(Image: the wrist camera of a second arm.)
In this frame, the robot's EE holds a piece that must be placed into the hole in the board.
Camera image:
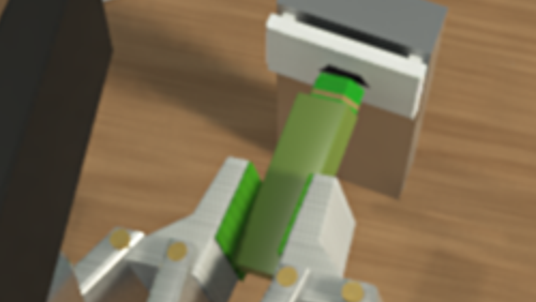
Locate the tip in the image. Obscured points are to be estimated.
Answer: (337, 79)

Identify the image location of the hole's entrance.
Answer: (344, 74)

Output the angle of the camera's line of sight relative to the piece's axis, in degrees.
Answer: 71

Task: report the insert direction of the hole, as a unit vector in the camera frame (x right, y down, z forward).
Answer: [0.32, -0.78, 0.53]

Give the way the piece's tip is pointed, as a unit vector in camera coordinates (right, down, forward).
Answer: [0.33, -0.85, 0.42]

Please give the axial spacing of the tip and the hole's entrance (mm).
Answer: 3

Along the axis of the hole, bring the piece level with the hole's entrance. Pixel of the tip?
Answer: (342, 68)

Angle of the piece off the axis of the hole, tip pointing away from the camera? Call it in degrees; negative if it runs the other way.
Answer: -8

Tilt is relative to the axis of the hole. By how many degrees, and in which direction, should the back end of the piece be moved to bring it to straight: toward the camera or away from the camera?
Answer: 8°, toward the camera

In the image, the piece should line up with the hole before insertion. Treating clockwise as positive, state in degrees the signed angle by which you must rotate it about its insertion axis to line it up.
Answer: +17°

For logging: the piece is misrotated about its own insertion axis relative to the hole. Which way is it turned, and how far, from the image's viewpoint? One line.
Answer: counterclockwise 17 degrees

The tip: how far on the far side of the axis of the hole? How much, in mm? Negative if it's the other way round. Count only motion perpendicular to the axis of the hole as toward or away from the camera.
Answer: -3

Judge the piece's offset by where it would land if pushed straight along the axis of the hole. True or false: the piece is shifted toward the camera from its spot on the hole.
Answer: True

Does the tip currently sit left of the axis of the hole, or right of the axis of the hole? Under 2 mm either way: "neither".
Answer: neither
